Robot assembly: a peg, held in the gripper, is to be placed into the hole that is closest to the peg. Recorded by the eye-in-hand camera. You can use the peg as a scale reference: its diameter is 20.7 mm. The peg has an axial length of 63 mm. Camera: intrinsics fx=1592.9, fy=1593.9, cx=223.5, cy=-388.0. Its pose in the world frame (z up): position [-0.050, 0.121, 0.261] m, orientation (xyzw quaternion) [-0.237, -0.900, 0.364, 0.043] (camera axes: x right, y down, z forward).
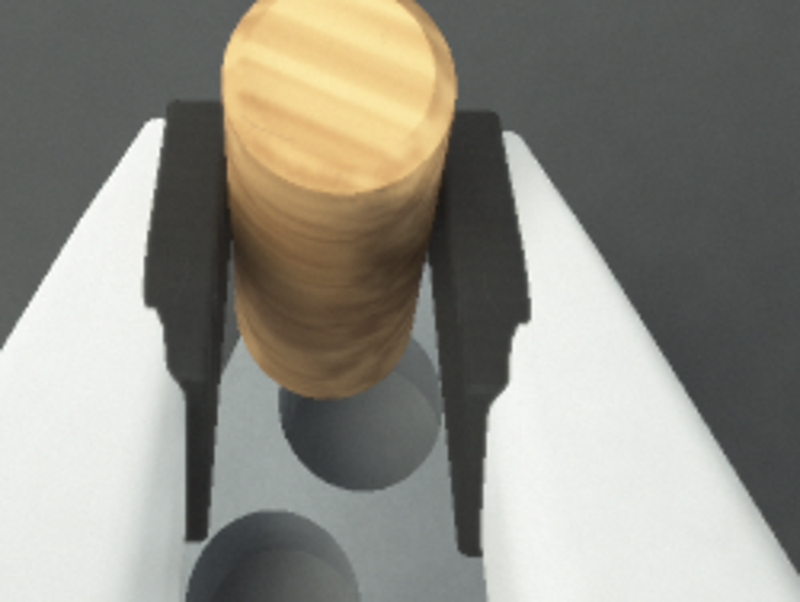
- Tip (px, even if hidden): x=324, y=309
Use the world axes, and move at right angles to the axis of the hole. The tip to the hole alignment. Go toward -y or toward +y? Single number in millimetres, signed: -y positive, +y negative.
-0.4
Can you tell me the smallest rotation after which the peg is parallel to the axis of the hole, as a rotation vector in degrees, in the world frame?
[3, 3, 0]
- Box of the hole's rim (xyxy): [278, 315, 442, 491]
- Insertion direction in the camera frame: [0.10, 0.68, 0.73]
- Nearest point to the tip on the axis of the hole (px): x=349, y=298
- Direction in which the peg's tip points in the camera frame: [0.03, 0.66, 0.75]
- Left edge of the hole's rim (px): x=278, y=409
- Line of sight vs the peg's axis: 18°
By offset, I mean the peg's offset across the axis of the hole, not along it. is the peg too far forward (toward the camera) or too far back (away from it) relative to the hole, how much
too far forward, 0.9 mm
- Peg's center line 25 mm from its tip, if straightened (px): x=312, y=225
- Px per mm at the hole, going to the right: 7.4
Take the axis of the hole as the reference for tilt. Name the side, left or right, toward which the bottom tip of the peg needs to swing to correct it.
right
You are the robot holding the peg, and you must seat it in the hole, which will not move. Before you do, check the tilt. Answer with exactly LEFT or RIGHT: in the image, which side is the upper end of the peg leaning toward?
RIGHT
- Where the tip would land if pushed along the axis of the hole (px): x=338, y=410
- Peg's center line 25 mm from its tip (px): x=329, y=229
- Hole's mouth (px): x=360, y=400
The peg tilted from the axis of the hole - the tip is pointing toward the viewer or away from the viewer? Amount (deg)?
Away, 1°
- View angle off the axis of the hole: 16°
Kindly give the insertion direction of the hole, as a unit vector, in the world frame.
[0.00, 0.00, -1.00]
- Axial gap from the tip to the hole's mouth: 38.2 mm
